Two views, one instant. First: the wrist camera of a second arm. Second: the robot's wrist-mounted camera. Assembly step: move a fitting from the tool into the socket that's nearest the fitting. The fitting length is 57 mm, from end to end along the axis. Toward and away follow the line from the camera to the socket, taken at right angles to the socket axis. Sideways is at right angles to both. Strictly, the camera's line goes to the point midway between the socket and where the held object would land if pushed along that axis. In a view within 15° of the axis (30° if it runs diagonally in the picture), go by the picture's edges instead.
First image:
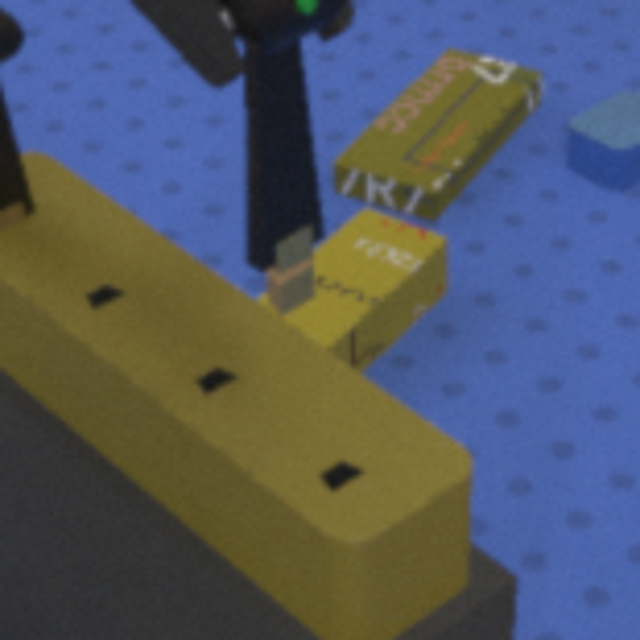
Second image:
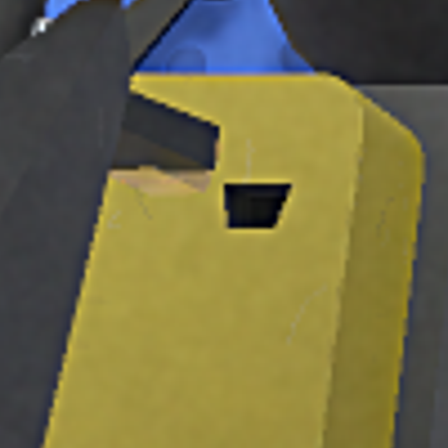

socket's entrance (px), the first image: (339, 474)
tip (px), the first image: (289, 301)
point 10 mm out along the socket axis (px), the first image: (337, 418)
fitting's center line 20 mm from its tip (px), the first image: (280, 159)
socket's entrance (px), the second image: (254, 205)
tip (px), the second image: (183, 171)
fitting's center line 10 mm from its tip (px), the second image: (130, 145)
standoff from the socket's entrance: 30.5 mm
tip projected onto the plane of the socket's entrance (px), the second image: (308, 230)
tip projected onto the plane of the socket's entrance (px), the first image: (300, 484)

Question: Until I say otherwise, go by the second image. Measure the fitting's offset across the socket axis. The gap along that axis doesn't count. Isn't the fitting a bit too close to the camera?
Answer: Yes

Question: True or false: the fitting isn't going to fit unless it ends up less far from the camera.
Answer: False

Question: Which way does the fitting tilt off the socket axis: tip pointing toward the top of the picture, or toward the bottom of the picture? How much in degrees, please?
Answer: 0°
